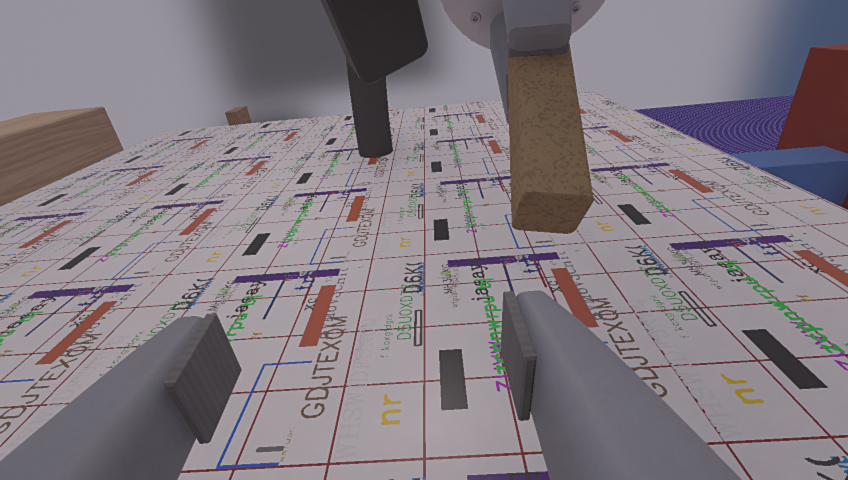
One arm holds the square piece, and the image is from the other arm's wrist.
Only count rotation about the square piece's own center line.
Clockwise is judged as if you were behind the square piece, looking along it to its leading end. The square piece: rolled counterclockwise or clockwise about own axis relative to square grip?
counterclockwise
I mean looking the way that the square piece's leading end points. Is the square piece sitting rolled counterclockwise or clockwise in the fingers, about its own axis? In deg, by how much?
9° counterclockwise
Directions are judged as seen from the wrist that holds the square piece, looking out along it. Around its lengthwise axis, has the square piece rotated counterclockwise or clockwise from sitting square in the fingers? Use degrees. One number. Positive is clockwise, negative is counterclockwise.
-9
